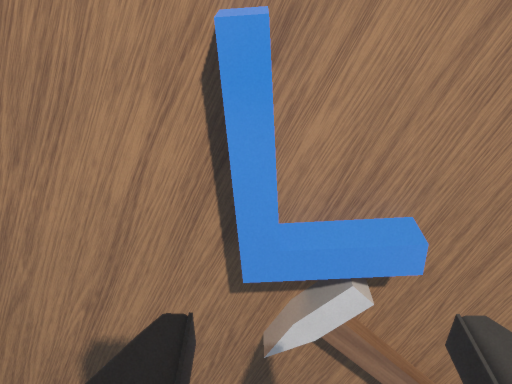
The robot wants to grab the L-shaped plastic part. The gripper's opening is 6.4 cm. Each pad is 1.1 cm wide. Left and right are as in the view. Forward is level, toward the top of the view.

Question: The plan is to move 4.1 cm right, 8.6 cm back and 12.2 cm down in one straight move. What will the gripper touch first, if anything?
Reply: The L-shaped plastic part

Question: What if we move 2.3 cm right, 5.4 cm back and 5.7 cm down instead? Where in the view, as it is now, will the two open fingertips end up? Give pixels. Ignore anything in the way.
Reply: [274, 308] and [420, 309]

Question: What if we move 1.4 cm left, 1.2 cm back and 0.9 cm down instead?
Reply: [151, 331] and [376, 332]
